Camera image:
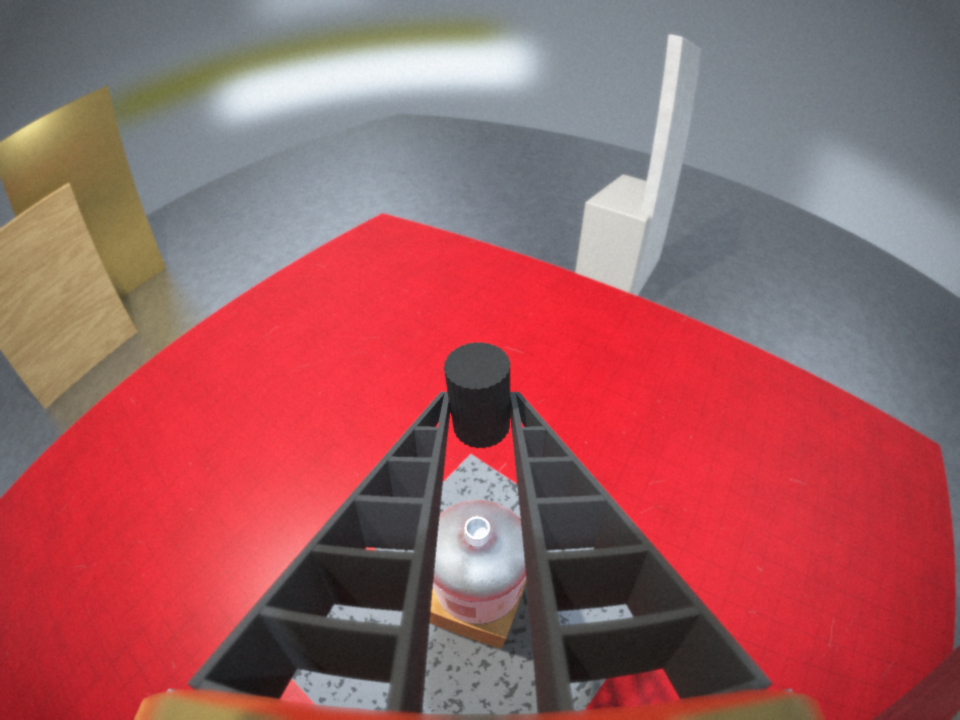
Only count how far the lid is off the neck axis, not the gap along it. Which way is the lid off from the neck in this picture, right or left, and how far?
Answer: Right, 1.9 mm
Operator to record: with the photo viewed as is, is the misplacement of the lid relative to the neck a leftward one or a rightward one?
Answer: Rightward
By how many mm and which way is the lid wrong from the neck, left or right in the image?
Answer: 1.9 mm right
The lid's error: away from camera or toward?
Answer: Away from the camera.
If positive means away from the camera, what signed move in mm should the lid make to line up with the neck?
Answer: -4.3 mm
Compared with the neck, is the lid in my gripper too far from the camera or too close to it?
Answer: It's too far from the camera.
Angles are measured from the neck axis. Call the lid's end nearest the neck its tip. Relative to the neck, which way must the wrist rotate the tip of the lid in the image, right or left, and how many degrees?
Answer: Left, 2.8 degrees
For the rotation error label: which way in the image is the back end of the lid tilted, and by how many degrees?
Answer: Left, 2.8°
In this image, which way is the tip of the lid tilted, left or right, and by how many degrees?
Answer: Right, 2.8 degrees
